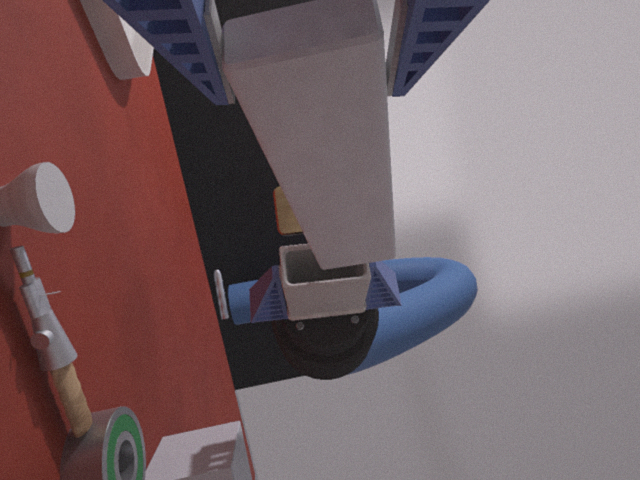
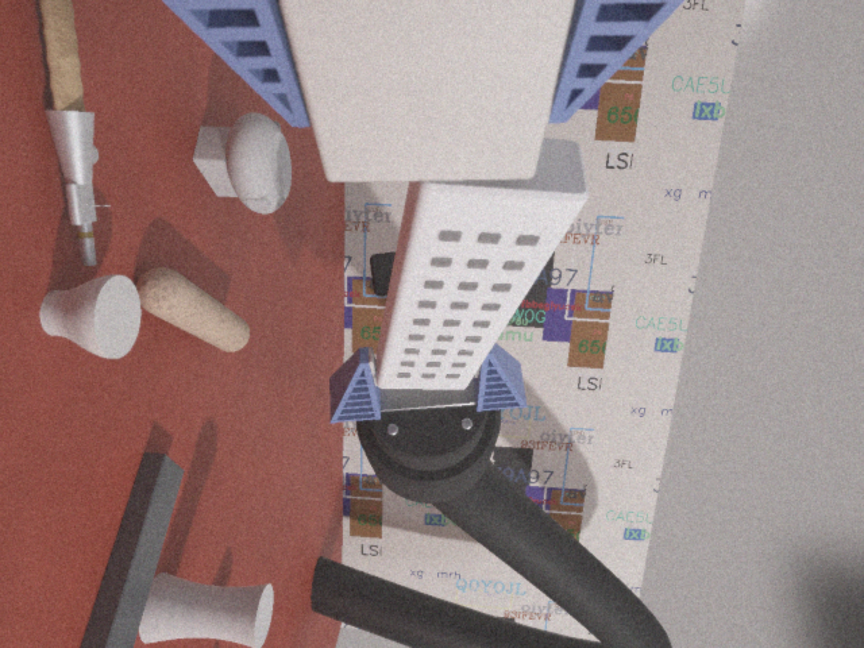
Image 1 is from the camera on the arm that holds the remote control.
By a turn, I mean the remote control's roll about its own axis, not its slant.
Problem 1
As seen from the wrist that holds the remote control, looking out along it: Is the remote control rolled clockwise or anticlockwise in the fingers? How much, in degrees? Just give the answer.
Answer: 2.6° anticlockwise
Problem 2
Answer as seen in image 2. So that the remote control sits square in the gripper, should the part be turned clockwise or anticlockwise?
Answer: anticlockwise
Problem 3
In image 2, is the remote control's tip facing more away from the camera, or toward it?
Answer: toward
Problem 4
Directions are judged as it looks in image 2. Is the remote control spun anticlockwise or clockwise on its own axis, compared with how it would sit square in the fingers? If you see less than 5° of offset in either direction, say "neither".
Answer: neither
